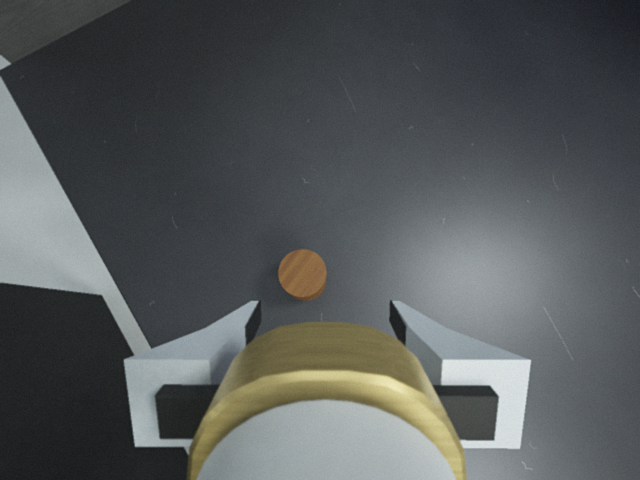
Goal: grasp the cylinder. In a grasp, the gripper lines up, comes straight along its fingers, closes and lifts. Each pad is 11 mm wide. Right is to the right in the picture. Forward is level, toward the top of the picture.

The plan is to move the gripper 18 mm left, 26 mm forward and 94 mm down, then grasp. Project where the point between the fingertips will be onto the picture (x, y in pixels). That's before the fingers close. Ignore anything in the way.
(303, 282)

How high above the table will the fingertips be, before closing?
41 mm

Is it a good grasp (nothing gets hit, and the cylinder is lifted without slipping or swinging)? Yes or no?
Yes

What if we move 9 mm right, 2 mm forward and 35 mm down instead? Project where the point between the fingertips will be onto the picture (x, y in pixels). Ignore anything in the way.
(339, 308)

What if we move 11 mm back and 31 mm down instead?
(325, 330)
